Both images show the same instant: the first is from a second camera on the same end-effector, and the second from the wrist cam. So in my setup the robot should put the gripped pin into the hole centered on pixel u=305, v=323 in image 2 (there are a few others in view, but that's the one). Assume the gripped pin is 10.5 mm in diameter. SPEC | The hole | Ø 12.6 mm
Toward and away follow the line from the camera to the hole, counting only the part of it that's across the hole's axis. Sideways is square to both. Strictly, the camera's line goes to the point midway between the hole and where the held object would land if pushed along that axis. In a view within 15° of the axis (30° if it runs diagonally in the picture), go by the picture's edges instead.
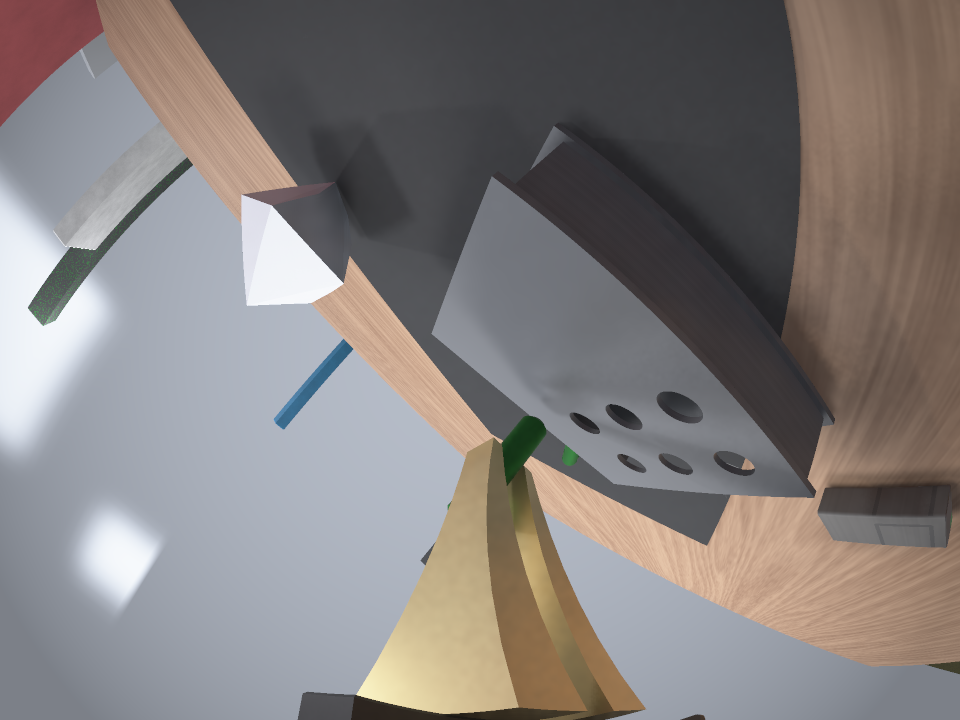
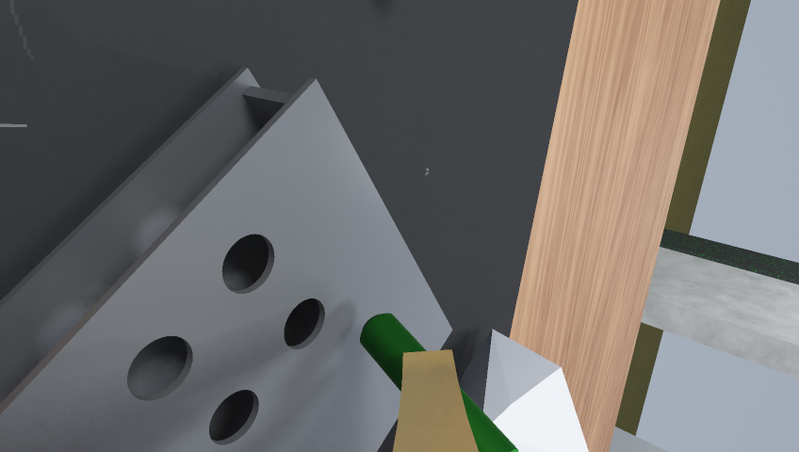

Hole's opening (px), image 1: (584, 423)
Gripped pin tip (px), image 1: (536, 423)
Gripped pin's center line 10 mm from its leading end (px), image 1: (521, 442)
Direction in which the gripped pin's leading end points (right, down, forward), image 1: [0.59, -0.55, 0.59]
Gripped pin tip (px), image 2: (373, 325)
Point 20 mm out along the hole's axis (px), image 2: (368, 358)
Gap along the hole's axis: 8 mm
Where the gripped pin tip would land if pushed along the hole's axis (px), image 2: (349, 313)
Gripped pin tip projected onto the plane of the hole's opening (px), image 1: (548, 406)

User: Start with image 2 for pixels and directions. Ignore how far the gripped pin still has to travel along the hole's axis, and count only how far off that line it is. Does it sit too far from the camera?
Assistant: Yes.

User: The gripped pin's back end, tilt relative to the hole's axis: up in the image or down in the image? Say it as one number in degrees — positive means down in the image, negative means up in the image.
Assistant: 19

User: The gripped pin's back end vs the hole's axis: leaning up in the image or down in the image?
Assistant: Down

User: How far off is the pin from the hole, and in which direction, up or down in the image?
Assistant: 7 mm up

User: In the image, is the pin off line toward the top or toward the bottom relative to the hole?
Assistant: Toward the top

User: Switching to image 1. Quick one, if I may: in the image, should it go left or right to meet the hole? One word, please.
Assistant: right
